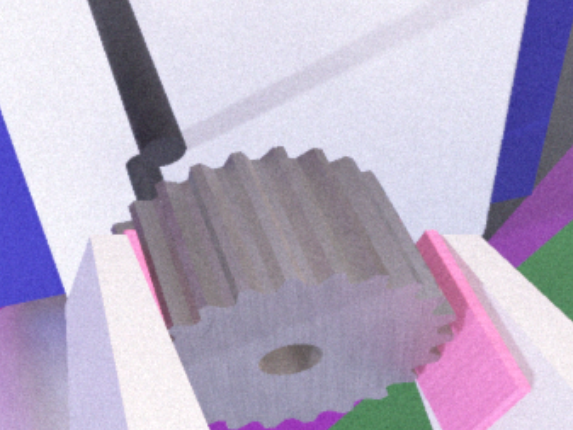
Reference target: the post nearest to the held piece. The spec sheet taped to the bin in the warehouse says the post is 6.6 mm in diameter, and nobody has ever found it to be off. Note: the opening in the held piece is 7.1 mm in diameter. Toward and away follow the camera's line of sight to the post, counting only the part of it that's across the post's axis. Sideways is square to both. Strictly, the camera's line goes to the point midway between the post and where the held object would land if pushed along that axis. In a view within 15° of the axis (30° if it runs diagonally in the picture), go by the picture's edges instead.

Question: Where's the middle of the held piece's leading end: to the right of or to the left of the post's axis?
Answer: right
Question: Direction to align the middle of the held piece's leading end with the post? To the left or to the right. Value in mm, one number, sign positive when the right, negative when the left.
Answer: -5.2
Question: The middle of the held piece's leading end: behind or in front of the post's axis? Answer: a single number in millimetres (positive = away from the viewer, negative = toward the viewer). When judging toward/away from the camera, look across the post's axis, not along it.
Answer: -2.1
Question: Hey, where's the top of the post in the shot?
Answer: (163, 152)
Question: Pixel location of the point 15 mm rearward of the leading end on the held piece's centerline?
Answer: (281, 338)
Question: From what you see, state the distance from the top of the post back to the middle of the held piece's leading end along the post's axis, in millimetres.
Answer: 19.1 mm
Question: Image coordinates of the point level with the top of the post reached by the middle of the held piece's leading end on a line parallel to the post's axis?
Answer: (196, 131)
